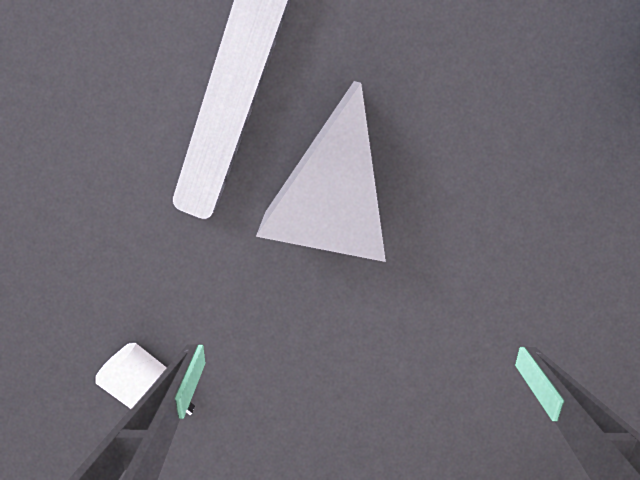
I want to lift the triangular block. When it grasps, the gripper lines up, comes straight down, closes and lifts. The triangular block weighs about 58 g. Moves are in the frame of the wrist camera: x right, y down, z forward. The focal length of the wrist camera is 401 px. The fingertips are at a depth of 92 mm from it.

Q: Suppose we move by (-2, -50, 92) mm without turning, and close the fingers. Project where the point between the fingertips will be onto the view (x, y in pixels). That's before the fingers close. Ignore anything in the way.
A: (337, 189)

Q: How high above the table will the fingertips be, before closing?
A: 11 mm

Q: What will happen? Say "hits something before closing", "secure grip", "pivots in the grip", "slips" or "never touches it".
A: secure grip

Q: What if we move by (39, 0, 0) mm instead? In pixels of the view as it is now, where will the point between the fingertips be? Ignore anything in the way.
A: (529, 354)

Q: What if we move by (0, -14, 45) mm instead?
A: (347, 275)

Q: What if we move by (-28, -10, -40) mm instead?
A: (182, 361)

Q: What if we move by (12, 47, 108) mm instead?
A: (363, 386)

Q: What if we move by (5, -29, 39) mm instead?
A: (365, 232)

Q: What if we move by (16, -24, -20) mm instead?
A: (461, 251)

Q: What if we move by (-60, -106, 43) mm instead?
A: (169, 4)

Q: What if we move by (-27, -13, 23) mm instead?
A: (259, 286)
